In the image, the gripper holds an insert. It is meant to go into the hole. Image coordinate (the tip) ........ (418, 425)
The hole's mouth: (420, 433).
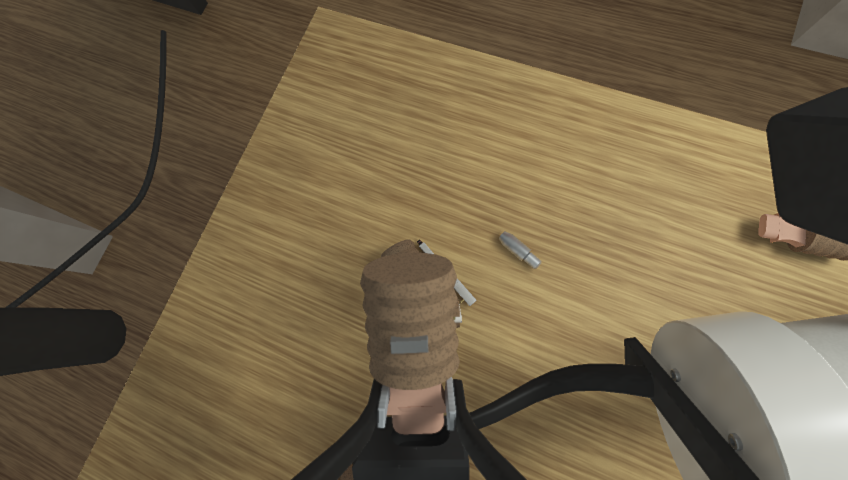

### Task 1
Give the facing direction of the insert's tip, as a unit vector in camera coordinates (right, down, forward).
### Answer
[0.05, 0.95, 0.29]

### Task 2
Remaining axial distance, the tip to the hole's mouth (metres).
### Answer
0.0024 m

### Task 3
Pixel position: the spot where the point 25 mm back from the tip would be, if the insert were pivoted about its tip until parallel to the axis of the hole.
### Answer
(414, 369)

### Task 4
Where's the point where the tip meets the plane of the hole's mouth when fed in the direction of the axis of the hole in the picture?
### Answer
(418, 430)

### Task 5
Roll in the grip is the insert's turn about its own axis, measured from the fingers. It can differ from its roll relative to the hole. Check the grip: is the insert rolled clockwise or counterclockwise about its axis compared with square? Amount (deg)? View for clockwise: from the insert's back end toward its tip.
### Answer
0°

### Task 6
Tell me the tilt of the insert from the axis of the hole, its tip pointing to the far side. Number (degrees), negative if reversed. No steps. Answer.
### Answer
-1

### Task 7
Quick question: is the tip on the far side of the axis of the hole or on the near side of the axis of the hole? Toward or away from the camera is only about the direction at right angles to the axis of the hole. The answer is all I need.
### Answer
Far side

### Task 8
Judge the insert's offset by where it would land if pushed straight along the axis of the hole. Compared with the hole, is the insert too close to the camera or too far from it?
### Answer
Too far
